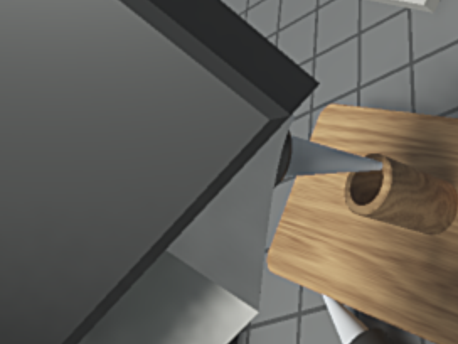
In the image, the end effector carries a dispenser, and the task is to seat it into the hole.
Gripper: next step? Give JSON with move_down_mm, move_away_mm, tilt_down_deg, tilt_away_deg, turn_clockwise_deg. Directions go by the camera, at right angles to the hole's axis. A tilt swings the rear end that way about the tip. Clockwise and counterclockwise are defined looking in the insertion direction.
{"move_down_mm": 4.7, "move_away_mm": 2.6, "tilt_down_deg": -13, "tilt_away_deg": -9, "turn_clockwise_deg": 0}
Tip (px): (380, 165)
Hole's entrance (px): (366, 183)
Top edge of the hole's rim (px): (375, 161)
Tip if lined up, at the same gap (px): (365, 182)
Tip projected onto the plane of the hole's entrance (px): (381, 166)
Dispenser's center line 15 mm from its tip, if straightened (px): (329, 146)
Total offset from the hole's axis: 5.3 mm
